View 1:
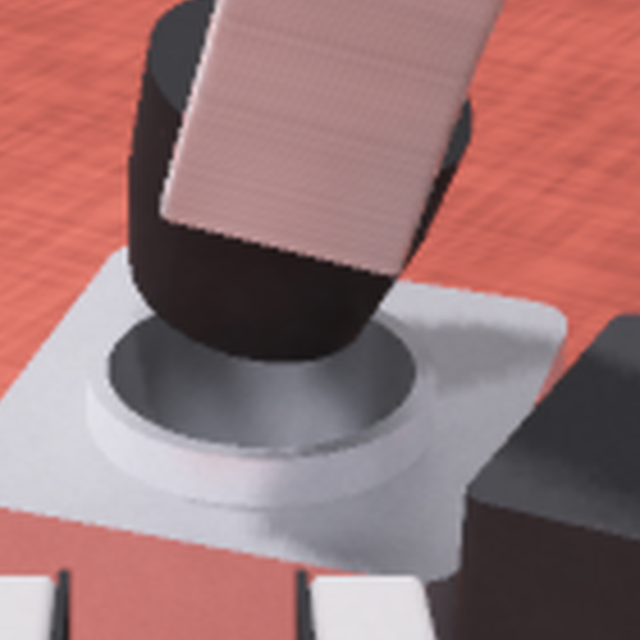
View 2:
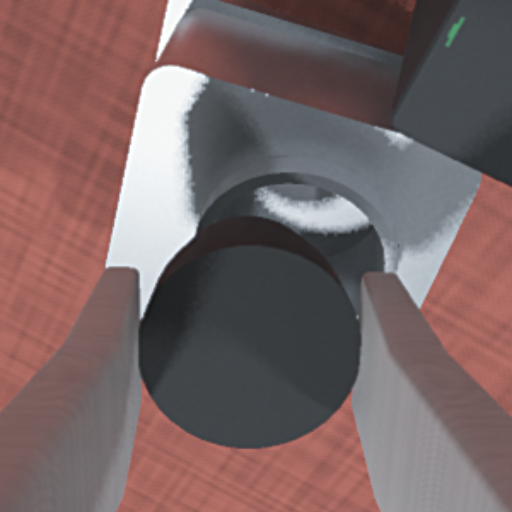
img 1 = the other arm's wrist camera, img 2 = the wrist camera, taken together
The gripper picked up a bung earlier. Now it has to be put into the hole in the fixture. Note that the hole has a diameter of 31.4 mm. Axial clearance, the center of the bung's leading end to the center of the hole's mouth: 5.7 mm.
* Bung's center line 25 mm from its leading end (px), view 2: (249, 352)
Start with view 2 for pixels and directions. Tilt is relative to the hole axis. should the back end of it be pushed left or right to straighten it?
left
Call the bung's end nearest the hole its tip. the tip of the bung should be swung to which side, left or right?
right
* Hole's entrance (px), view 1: (261, 366)
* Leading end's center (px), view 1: (249, 282)
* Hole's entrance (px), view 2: (293, 263)
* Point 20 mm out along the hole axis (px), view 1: (264, 189)
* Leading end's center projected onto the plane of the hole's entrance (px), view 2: (250, 268)
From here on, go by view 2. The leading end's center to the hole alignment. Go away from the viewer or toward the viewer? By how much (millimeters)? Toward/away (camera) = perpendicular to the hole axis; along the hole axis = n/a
Toward, 2.6 mm
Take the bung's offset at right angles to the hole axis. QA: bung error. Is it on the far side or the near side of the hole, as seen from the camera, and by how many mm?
Far side, 2.6 mm
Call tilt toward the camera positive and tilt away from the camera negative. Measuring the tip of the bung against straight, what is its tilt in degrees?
-15°
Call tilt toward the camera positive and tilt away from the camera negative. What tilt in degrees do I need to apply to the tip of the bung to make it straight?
+15°
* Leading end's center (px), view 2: (246, 286)
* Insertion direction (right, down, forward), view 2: [0.15, -0.58, 0.80]
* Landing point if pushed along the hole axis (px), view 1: (248, 330)
